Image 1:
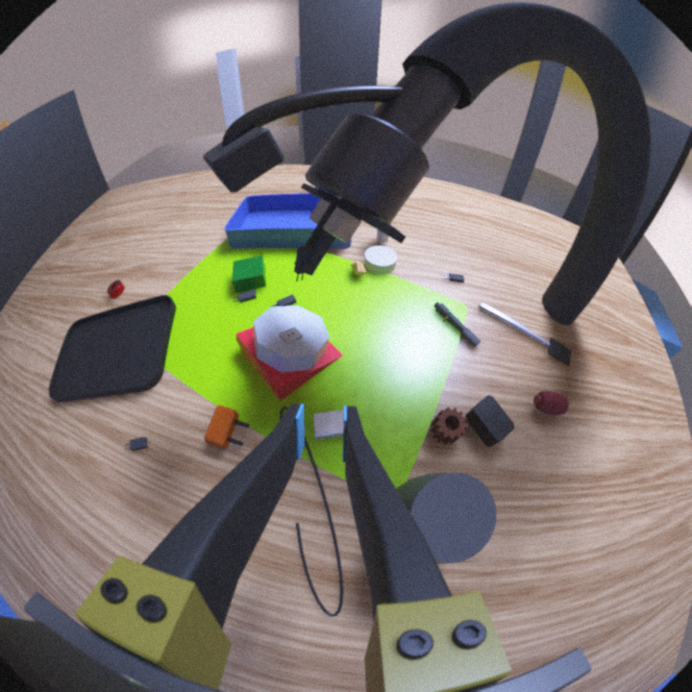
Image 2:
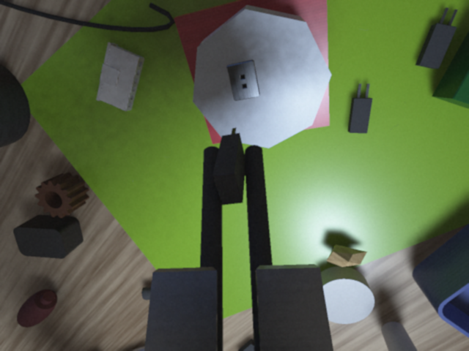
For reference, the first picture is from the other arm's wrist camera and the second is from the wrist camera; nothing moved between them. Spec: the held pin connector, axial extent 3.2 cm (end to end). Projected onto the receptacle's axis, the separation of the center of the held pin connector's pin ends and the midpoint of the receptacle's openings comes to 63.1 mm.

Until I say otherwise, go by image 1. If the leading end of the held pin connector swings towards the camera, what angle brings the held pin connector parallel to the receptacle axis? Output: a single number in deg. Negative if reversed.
0
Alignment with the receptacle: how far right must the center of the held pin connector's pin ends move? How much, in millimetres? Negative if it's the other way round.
+0.2
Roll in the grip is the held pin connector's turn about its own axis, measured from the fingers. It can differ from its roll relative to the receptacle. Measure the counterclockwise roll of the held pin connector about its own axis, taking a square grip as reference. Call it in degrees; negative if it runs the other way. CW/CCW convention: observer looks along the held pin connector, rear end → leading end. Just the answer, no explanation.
+11
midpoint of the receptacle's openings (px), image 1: (290, 334)
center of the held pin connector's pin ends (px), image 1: (299, 280)
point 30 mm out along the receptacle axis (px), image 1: (294, 310)
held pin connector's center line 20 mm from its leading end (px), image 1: (303, 260)
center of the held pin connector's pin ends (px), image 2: (236, 135)
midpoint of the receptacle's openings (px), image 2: (243, 81)
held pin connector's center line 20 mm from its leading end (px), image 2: (231, 166)
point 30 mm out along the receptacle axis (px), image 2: (240, 102)
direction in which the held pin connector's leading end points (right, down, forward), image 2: [0.08, -0.60, 0.80]
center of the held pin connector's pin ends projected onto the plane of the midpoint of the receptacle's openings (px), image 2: (244, 81)
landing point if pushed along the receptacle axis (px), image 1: (290, 334)
